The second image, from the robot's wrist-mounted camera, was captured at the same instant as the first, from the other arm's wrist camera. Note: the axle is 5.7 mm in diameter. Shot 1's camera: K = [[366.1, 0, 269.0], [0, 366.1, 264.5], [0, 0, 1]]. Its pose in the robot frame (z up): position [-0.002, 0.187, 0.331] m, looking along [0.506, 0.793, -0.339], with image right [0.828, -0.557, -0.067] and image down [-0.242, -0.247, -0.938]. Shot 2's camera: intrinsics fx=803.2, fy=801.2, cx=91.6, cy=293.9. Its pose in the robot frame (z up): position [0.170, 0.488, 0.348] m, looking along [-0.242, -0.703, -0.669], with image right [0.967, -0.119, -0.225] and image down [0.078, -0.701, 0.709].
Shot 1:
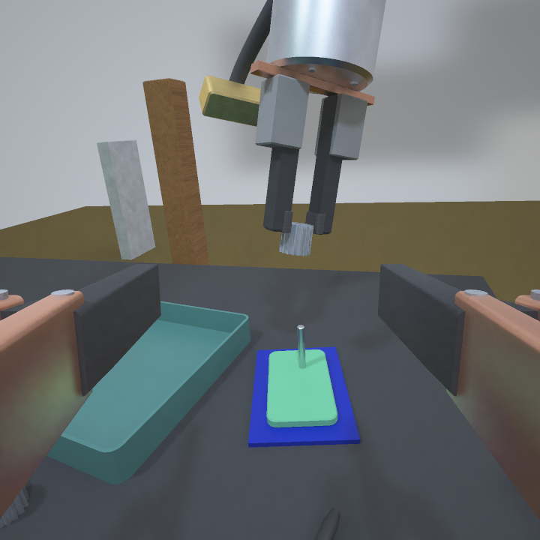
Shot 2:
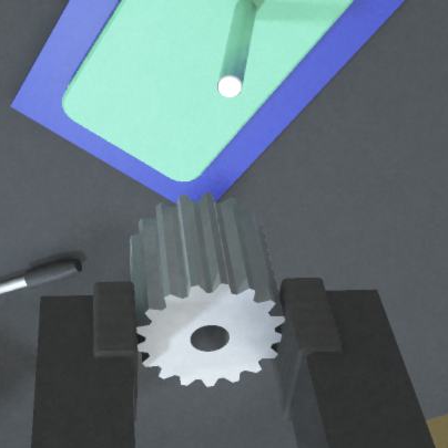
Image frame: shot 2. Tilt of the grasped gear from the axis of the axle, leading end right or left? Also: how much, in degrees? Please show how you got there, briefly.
Leading end at (196, 246)
20 mm back along its center line: (208, 331)
If it were straight, that would be at (178, 332)
The difference has a component of 29.3 px right
At about 6.53 px/mm, that's 29.3 / 6.53 = 4.5 mm
Its tail end leans asin(4.5 / 20) = 13° that way, so its leading end points left
So: Left, 13 degrees

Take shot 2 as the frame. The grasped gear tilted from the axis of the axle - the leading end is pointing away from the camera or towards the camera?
Away

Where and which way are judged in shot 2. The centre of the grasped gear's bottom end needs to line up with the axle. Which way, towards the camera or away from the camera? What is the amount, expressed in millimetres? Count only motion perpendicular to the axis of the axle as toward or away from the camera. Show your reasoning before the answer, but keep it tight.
Shot 2: leading end at (196, 246), axle at (229, 87)
Shot 1: leading end at (294, 252), axle at (300, 326)
Let g be the gap along the axis, d the offset away from shot 2's camera, and s the offset to the right in shot 2
s ≈ 0.0 mm
In shot 2 it looks 26.9 mm out along the axis: 0.53 g + 0.85 d = 26.9
In shot 1 it looks 54.2 mm out along the axis: 0.87 g - 0.44 d + 0.23 s = 54.2
Solving: g = 59.5 mm, d = -5.5 mm
So: Away, 5.5 mm
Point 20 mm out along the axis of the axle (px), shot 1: (299, 303)
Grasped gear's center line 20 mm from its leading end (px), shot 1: (297, 225)
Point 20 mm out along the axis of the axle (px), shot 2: (219, 138)
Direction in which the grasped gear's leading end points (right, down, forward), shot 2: [0.00, -0.70, 0.72]
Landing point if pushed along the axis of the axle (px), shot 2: (233, 66)
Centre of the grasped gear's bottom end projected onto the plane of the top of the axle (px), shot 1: (297, 323)

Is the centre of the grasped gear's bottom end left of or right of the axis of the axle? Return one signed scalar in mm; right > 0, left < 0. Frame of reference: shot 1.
-2.4

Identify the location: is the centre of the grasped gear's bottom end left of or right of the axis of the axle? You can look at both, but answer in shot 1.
Left

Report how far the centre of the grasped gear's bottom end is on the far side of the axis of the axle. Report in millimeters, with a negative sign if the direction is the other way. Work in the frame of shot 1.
4.7
